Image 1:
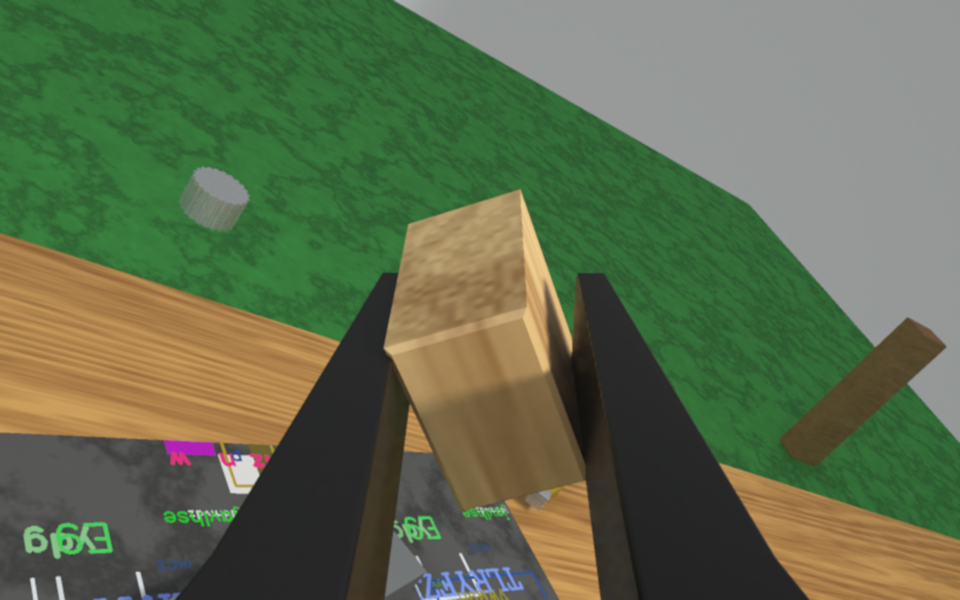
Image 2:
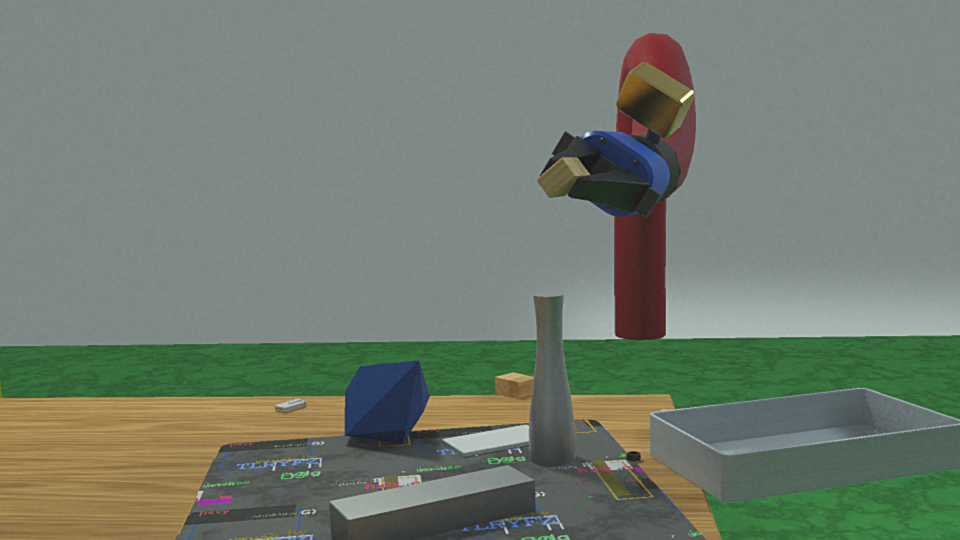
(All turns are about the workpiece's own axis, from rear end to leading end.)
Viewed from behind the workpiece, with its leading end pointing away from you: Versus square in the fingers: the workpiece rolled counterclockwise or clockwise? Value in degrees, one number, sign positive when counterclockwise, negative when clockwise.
19
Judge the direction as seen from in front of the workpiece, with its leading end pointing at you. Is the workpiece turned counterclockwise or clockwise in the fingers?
Clockwise
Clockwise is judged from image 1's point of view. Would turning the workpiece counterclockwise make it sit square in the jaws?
No
